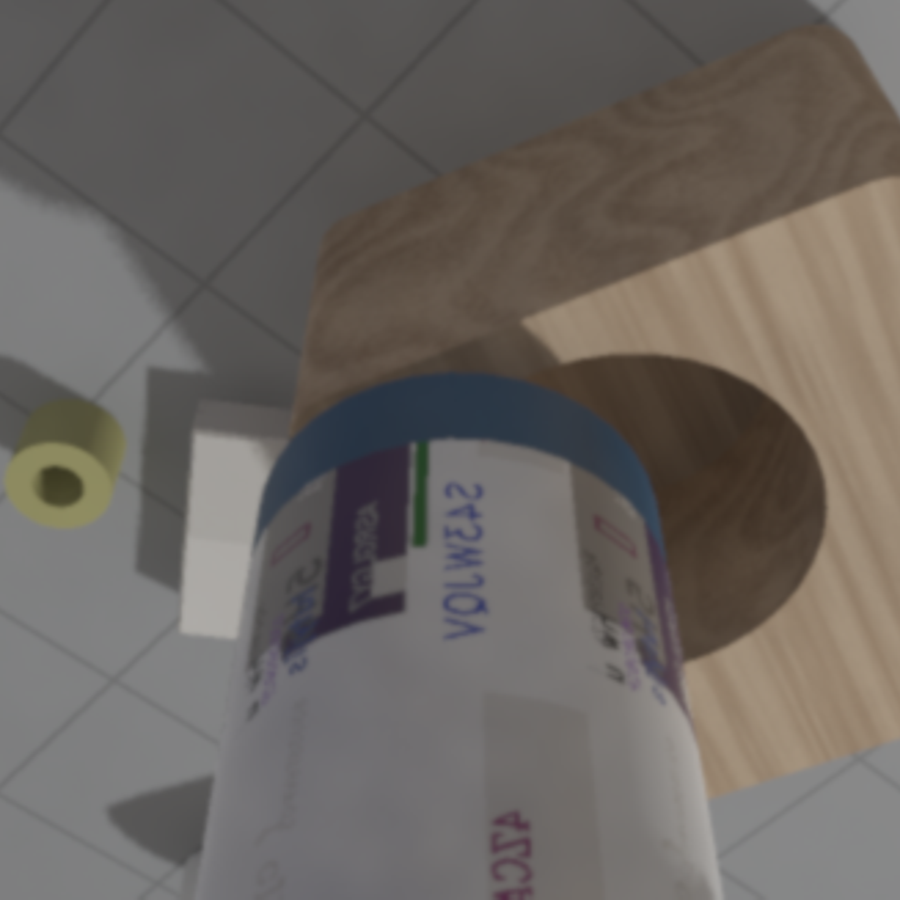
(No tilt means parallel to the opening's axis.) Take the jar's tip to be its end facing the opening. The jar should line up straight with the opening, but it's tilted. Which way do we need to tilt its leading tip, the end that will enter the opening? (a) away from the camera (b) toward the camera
a
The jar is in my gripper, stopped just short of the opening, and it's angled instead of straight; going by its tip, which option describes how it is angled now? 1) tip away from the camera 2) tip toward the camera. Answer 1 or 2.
2
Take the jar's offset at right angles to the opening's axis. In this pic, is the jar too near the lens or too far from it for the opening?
Too near
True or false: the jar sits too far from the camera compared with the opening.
False
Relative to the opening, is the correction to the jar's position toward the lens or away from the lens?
Away from the lens
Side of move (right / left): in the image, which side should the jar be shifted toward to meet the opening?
Right
